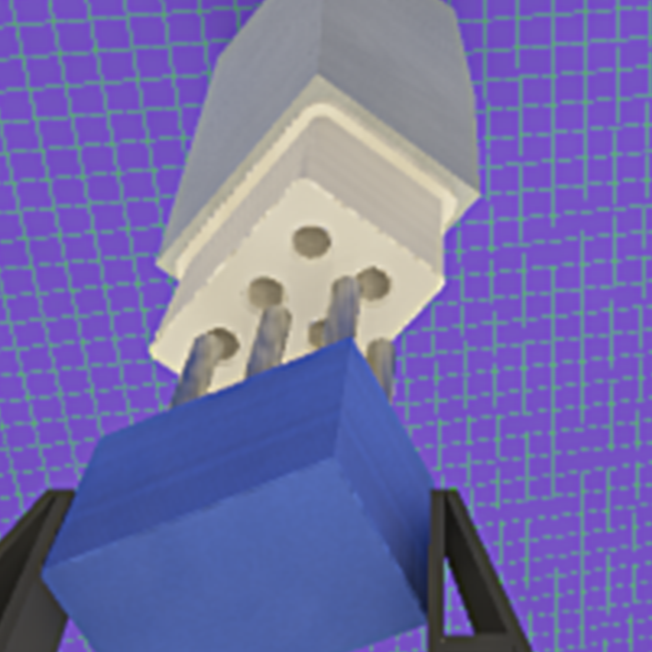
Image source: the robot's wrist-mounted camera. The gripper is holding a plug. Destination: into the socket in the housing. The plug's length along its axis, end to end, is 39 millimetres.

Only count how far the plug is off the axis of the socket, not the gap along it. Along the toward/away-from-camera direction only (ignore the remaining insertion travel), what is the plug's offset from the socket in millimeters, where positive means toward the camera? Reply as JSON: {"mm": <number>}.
{"mm": -2}
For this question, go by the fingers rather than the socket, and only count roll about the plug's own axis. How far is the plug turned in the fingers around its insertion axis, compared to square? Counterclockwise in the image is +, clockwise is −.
25°
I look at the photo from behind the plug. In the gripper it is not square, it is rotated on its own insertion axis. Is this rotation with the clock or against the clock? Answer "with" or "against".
against
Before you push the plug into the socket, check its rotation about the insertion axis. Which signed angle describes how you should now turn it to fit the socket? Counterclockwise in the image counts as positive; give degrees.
+26°
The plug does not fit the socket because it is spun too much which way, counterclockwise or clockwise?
clockwise
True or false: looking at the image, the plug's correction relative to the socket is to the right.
False
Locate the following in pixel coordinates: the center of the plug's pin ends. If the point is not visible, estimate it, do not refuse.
(294, 348)
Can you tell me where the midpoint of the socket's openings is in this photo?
(295, 317)
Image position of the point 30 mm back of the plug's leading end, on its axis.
(252, 527)
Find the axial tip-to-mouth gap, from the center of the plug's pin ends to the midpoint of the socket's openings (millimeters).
4 mm
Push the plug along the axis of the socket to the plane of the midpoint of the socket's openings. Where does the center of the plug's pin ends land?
(298, 328)
